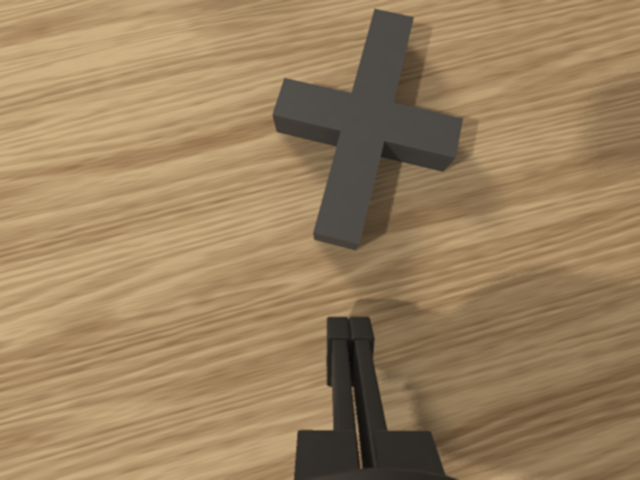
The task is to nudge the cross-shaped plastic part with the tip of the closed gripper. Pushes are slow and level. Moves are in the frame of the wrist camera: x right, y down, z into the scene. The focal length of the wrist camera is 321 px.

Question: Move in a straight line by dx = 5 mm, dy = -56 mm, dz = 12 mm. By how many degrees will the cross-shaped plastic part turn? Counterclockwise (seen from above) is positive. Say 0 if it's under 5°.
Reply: 0

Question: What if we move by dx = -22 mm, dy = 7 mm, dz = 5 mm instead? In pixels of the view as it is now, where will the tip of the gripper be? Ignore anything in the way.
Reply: [300, 352]

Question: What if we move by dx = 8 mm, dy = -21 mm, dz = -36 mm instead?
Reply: [378, 313]
